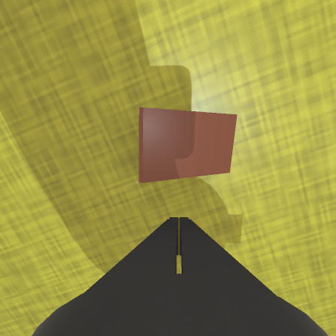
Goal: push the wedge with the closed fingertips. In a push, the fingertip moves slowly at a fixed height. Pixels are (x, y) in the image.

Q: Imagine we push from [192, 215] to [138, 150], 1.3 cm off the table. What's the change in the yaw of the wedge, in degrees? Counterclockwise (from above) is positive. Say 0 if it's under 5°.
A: -38
